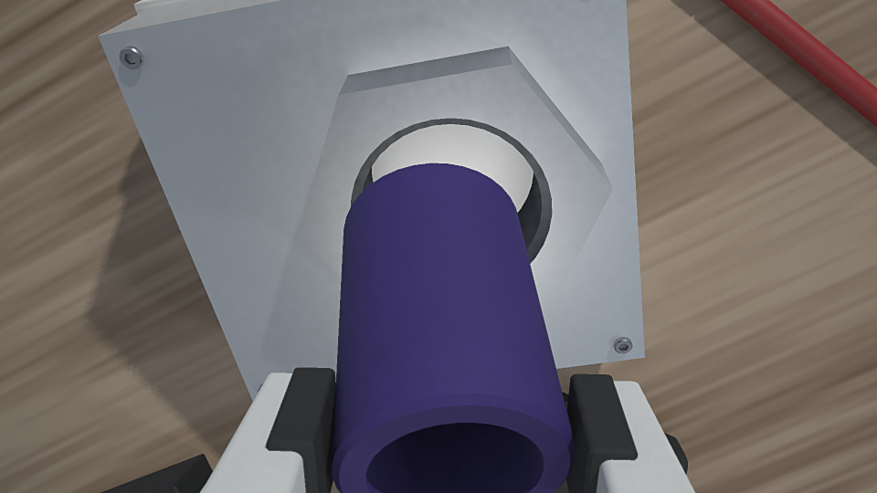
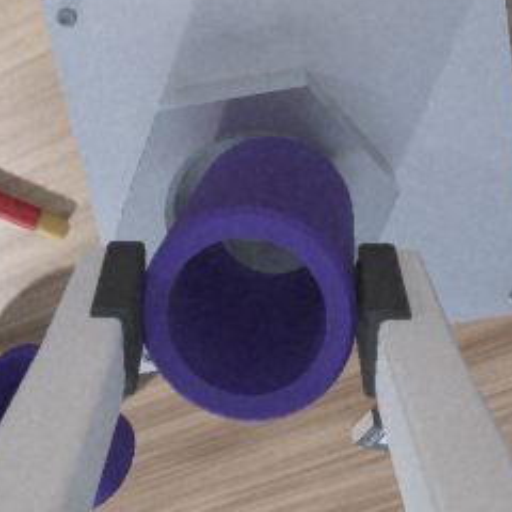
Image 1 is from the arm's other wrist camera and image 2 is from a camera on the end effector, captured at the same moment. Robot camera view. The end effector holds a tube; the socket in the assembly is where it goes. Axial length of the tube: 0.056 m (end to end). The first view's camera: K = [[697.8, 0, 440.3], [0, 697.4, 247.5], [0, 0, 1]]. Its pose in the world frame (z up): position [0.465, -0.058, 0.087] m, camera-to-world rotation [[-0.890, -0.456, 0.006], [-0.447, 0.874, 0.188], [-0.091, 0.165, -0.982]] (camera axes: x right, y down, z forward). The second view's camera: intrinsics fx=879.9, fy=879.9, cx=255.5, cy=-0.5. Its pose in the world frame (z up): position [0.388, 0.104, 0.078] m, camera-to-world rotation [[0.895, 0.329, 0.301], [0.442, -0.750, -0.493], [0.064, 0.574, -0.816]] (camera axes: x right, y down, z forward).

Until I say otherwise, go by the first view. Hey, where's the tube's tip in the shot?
[432, 236]
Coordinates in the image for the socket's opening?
[451, 214]
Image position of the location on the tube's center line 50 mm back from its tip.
[452, 442]
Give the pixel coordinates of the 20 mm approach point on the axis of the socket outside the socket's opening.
[449, 262]
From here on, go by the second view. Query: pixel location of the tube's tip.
[272, 216]
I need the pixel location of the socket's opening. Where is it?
[255, 215]
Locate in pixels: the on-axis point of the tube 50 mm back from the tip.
[249, 303]
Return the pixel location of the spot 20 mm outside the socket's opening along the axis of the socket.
[255, 260]
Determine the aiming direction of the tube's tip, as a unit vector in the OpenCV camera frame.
[0.10, -0.06, 0.99]
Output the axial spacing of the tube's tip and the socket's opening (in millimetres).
5.2 mm
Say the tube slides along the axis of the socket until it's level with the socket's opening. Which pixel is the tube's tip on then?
[272, 205]
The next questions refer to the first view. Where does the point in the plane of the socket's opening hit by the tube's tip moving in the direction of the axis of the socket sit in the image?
[433, 224]
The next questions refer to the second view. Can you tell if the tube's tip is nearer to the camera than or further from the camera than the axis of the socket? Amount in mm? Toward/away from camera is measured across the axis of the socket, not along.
Nearer, 2.4 mm
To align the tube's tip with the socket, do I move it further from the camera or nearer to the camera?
Further
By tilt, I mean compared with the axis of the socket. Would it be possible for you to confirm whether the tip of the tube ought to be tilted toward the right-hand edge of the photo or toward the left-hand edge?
It ought to be tilted toward the left-hand edge.
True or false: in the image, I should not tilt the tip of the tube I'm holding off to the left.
False
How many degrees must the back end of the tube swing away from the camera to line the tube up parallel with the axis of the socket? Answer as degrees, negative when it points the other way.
11
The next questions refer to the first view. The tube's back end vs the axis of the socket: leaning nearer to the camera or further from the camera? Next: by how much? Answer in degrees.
Further, 11°
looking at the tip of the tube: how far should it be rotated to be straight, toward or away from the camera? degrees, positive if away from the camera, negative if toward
+11°
